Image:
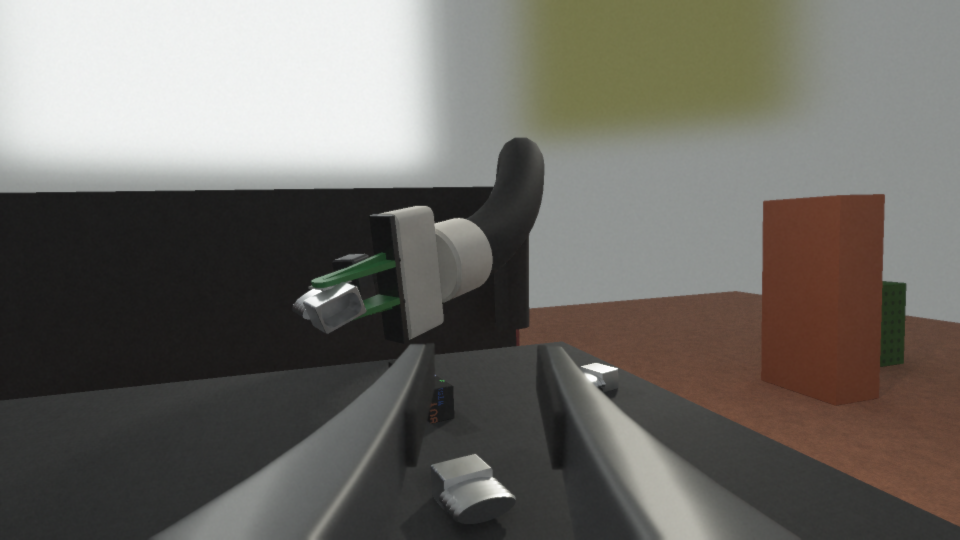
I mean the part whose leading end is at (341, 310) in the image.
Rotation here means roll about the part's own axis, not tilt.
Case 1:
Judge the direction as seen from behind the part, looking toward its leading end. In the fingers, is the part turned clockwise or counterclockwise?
clockwise
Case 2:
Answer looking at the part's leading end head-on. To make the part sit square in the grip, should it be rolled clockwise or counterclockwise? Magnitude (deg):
clockwise, 14°
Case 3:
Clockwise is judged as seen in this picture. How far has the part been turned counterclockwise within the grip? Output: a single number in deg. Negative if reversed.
14
